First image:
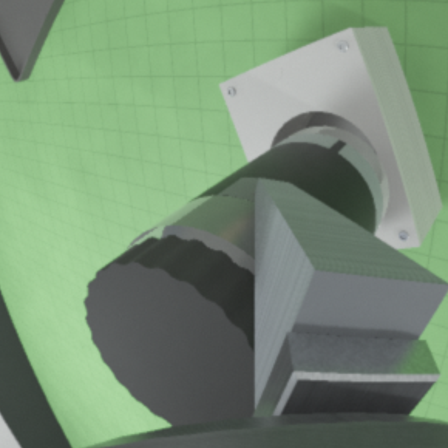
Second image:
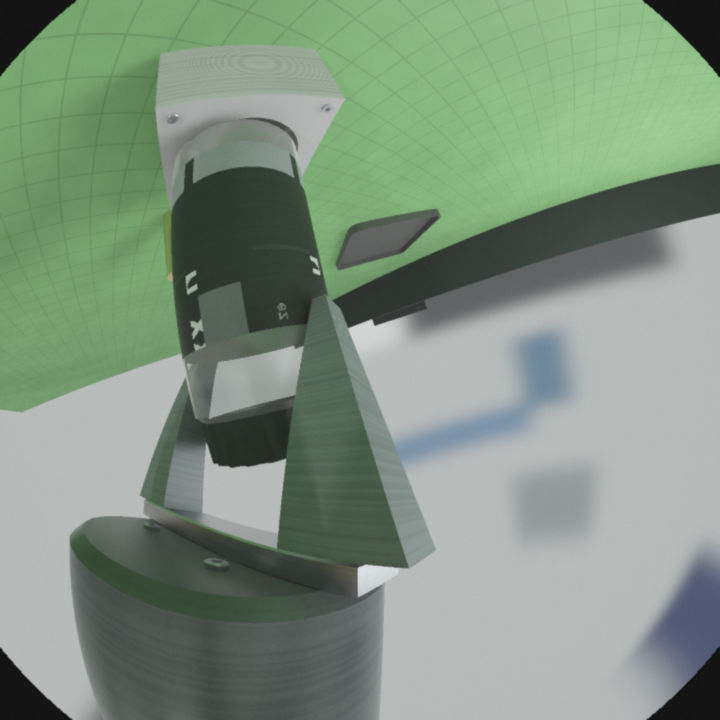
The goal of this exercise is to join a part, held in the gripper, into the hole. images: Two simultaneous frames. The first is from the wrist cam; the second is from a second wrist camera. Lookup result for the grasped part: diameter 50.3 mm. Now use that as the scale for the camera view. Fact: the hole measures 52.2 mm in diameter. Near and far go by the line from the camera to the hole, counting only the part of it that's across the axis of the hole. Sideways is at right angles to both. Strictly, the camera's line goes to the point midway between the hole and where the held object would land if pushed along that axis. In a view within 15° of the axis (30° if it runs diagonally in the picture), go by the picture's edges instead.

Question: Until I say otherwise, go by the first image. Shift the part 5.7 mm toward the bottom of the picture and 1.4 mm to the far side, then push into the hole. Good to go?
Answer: Not yet. That move goes the wrong way. Swing the part's tail end 5° toward the top of the picture and 6° to the far side, pivoting on its leading end. Move the part 5.7 mm toward the top of the picture and 1.4 mm to the far side. Then slide it straight in.
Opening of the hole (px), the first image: (322, 173)
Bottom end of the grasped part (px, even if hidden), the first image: (328, 186)
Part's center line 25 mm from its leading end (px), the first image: (307, 210)
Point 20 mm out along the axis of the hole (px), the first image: (298, 189)
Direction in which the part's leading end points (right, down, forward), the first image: [0.45, -0.40, 0.80]
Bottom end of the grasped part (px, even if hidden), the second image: (235, 162)
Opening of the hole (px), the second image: (239, 161)
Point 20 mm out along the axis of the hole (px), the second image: (248, 196)
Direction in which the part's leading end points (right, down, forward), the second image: [-0.23, -0.97, 0.00]
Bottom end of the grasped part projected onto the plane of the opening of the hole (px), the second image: (233, 155)
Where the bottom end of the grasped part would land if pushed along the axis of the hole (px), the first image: (332, 183)
